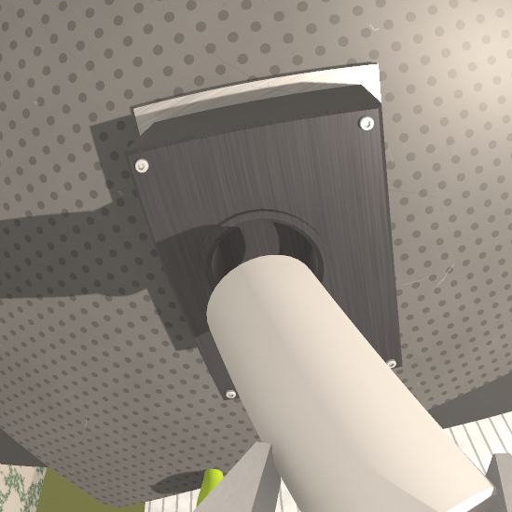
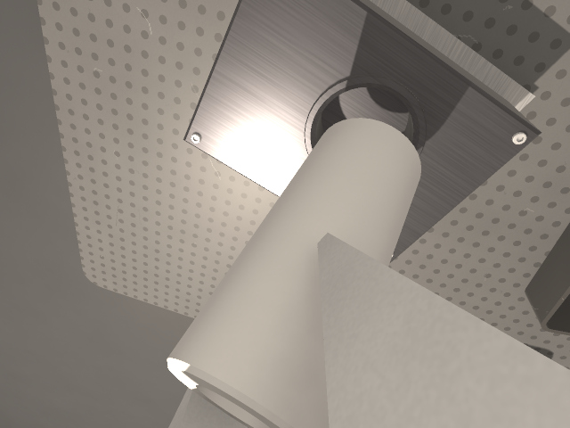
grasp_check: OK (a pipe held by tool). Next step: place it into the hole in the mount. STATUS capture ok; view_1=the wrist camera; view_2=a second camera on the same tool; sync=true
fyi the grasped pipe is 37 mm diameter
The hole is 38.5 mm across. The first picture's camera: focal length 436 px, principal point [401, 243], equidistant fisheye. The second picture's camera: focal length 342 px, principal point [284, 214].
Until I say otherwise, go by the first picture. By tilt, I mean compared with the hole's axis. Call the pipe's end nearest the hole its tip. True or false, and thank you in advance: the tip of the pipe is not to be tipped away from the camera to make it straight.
False
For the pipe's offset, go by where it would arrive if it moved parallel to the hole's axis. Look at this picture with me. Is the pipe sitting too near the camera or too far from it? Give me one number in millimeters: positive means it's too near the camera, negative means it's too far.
+1.8 mm
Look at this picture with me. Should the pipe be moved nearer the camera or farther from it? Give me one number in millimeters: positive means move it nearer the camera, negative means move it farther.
-1.8 mm
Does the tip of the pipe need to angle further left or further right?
Further right
